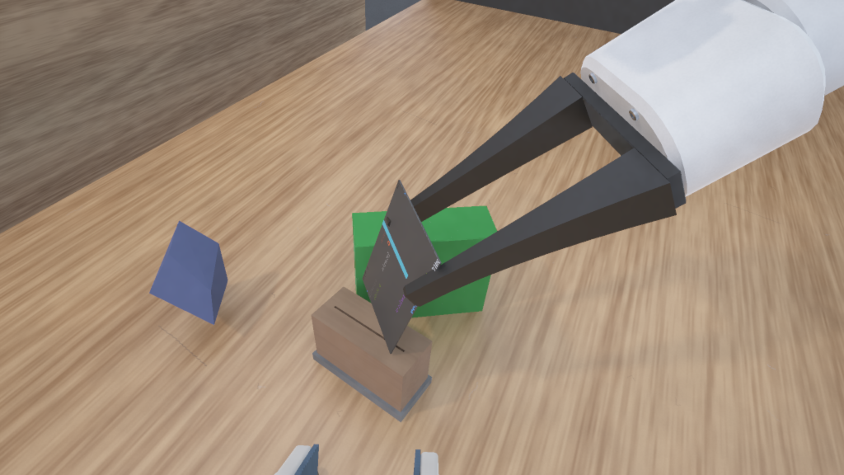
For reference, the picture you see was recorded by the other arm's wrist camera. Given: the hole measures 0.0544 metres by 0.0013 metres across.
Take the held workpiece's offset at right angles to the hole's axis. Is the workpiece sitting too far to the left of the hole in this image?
No

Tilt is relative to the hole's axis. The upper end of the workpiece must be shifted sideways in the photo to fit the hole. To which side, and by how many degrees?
Left, 14°

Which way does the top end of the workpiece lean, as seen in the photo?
Right

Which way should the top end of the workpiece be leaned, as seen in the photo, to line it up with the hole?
Left

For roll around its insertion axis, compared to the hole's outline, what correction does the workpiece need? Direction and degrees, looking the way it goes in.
Counterclockwise 32°

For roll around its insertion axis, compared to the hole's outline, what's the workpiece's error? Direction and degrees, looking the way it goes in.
Clockwise 32°

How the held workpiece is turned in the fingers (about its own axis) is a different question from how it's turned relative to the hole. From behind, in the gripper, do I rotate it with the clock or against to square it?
with

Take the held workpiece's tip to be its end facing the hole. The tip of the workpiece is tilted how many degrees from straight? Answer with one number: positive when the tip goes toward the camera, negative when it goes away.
-6°

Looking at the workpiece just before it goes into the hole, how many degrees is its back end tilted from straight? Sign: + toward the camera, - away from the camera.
+6°

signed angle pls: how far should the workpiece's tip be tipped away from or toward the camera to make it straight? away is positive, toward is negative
-6°

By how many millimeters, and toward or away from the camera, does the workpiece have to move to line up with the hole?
5 mm toward the camera.

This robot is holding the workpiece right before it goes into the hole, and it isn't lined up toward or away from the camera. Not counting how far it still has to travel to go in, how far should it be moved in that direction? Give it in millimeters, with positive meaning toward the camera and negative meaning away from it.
+5 mm
